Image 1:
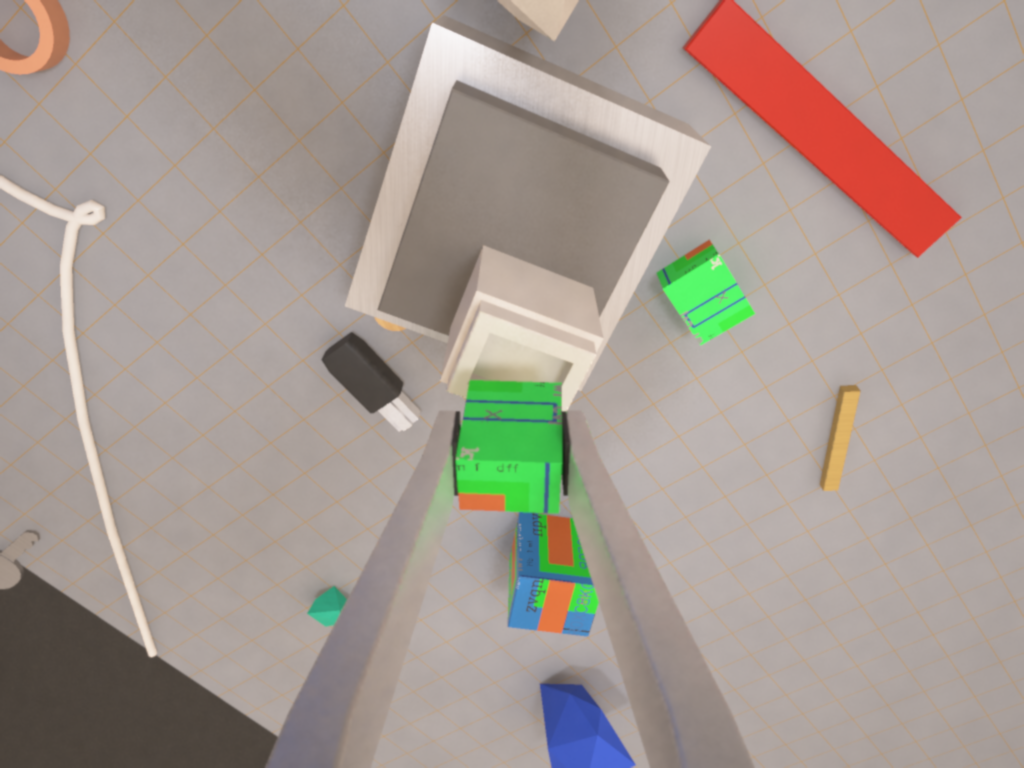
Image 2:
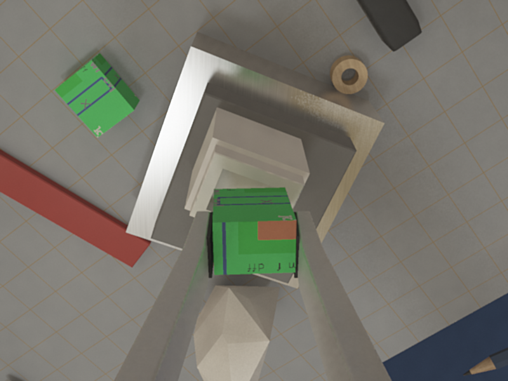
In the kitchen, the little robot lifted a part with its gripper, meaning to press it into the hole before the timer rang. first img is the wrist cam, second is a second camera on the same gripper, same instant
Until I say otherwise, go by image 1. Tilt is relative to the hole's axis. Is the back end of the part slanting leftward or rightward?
It slants leftward.
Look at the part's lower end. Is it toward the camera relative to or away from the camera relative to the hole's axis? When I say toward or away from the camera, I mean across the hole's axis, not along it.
away
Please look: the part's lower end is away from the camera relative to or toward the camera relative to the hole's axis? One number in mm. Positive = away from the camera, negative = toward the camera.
3
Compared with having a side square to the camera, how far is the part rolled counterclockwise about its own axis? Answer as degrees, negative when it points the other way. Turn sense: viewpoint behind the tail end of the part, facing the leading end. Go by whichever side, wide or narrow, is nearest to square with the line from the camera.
3.7
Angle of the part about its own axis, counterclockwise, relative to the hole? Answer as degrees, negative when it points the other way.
22.0
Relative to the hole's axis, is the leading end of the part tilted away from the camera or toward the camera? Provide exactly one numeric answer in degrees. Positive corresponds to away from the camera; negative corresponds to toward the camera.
-6.9
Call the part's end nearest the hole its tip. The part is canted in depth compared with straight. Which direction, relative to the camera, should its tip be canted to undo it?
Away from the camera
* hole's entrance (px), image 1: [520, 373]
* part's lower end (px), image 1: [515, 405]
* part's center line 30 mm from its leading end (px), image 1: [508, 486]
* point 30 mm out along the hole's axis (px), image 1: [519, 434]
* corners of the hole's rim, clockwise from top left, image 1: [489, 332], [573, 363], [548, 412], [467, 384]
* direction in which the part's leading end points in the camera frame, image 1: [0.06, -0.61, 0.79]
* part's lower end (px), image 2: [249, 211]
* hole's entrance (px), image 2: [246, 200]
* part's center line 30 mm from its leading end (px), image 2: [254, 247]
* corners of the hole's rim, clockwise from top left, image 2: [222, 168], [287, 191], [268, 231], [205, 209]
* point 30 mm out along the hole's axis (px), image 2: [246, 243]
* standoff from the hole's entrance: 13 mm
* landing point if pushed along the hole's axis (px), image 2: [249, 194]
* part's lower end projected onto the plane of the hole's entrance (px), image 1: [516, 381]
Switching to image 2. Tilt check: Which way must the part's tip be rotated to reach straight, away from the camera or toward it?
The tip must be rotated 6.8° toward the camera.
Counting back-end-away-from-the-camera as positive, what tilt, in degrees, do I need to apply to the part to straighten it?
6.8 degrees
